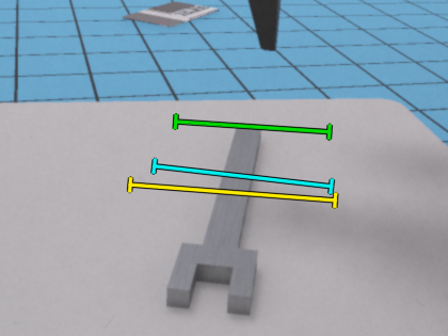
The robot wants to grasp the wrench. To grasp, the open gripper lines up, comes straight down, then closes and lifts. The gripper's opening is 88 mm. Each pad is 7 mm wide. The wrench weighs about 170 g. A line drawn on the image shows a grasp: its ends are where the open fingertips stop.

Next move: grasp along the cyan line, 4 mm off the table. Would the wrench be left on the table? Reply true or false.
false
